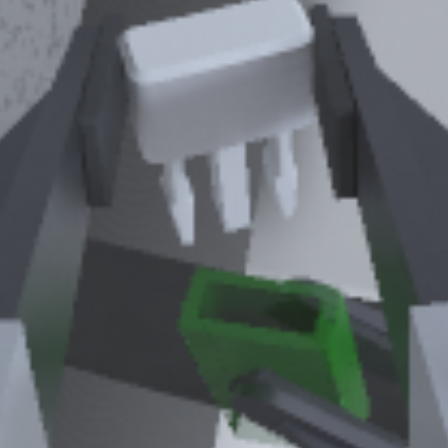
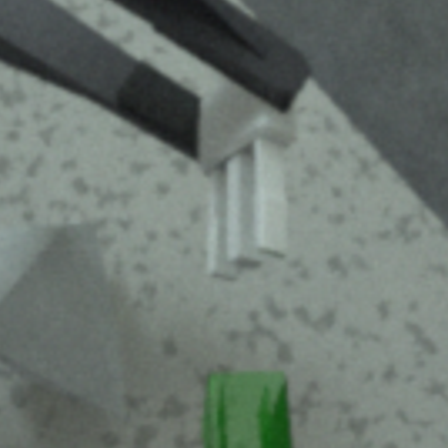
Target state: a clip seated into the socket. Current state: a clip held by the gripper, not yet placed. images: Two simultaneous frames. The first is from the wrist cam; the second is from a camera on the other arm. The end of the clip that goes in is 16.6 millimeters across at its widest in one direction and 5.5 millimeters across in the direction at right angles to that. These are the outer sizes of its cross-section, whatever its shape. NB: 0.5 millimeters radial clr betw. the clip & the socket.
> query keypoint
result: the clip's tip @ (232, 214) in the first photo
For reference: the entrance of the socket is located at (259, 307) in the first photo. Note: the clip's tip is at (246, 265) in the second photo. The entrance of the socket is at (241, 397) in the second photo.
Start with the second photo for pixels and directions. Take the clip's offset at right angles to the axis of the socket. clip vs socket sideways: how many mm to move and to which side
2 mm, left

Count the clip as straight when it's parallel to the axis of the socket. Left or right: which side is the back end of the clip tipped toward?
Right

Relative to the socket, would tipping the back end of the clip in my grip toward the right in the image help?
No

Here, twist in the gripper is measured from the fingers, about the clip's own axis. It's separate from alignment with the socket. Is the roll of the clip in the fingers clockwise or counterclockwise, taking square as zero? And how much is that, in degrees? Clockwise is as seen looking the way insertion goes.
Counterclockwise, 15°

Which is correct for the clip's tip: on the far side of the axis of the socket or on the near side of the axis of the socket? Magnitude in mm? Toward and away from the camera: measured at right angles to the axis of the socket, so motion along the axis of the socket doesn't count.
Far side, 1 mm

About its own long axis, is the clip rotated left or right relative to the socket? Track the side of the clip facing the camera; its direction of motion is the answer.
Right

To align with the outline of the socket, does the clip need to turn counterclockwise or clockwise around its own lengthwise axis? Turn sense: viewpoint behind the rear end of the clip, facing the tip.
Clockwise

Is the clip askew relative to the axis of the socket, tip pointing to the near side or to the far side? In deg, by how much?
Far side, 6°

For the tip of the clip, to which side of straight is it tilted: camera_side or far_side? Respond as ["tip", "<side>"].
["tip", "far_side"]
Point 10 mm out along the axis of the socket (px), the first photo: (247, 276)
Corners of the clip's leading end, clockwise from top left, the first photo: (171, 212), (280, 184), (294, 215), (182, 245)
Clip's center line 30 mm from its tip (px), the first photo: (218, 71)
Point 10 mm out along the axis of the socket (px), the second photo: (237, 338)
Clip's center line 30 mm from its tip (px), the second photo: (246, 112)
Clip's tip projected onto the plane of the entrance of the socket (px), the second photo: (255, 397)
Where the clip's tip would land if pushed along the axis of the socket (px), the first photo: (260, 294)

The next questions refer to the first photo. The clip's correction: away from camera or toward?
Toward the camera.
